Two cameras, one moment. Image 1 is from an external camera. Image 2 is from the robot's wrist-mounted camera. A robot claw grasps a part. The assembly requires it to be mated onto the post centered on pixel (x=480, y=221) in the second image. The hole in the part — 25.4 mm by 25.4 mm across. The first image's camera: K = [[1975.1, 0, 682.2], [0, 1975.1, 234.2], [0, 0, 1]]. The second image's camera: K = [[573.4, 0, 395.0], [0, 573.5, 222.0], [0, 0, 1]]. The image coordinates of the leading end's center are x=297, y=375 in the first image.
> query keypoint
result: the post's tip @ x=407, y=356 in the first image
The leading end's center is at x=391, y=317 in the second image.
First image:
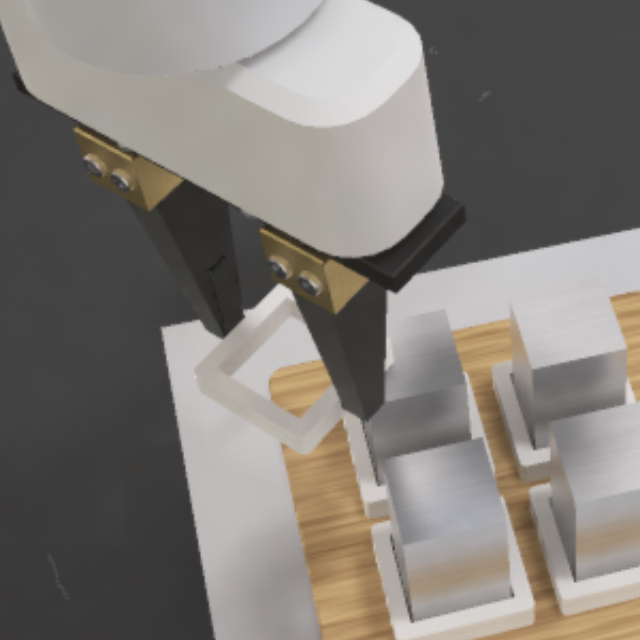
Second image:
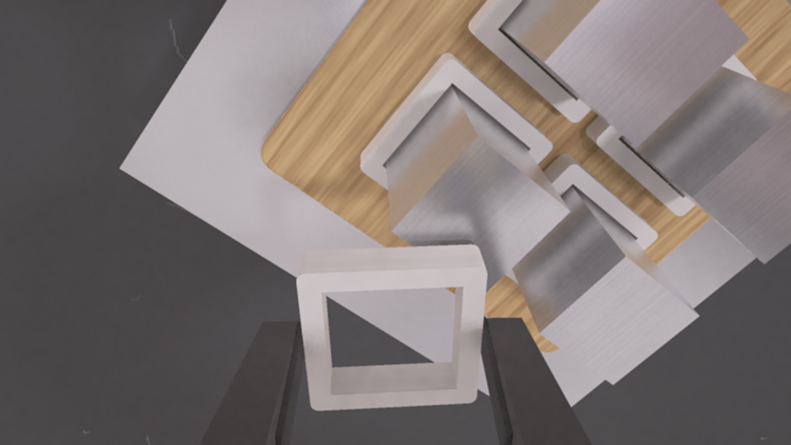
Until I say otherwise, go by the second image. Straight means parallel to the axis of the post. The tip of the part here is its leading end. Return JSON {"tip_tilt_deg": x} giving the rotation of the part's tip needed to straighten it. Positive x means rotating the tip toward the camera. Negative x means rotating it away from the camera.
{"tip_tilt_deg": -2}
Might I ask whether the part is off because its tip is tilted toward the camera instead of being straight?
Yes
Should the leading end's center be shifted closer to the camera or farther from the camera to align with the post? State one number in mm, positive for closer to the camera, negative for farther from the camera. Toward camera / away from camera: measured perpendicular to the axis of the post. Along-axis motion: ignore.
16.9
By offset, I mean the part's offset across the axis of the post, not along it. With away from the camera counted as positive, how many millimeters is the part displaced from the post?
16.9 mm
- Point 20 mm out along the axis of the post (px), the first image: x=401, y=304
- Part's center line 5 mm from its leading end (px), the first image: x=294, y=363
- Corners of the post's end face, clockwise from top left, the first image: x=349, y=329, x=445, y=308, x=466, y=383, x=368, y=405
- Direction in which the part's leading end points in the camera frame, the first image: [-0.03, 0.63, 0.78]
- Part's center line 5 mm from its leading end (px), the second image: x=392, y=334
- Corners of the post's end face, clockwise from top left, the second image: x=477, y=135, x=570, y=211, x=483, y=295, x=391, y=231
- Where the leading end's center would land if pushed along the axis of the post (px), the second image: x=391, y=312
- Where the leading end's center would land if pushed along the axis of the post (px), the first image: x=297, y=379
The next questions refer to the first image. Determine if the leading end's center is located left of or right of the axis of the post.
Left
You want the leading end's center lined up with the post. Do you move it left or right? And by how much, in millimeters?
Right, 26.6 mm
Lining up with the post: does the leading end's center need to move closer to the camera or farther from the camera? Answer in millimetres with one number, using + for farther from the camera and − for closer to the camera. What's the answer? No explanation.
1.7
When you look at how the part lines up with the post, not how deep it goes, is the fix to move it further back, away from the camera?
Yes
